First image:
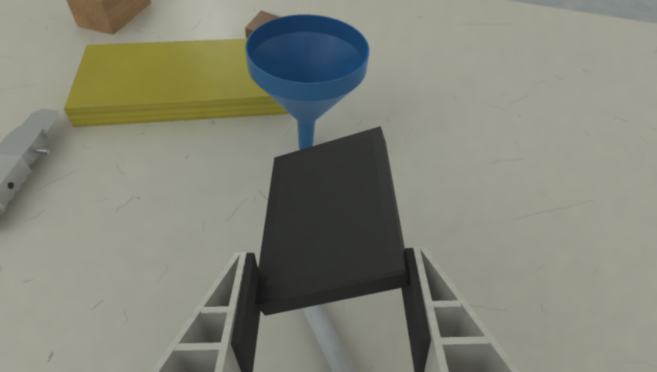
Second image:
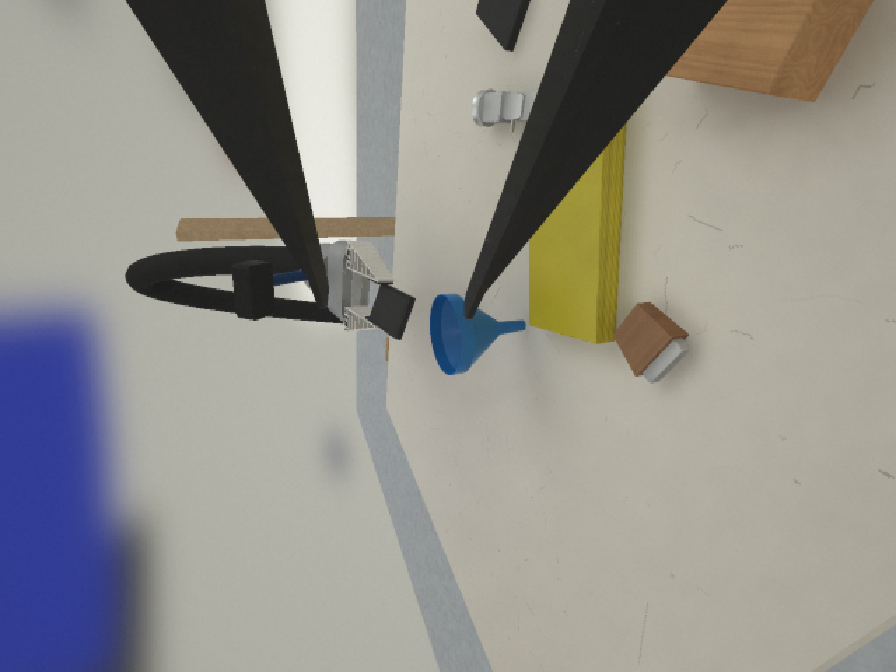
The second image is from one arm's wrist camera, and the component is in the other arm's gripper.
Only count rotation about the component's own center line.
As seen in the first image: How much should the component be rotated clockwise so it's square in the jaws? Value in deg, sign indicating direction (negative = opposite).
17
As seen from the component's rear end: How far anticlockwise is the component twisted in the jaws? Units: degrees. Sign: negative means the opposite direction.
17
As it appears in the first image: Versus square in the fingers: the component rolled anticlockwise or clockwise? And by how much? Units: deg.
Anticlockwise, 17°
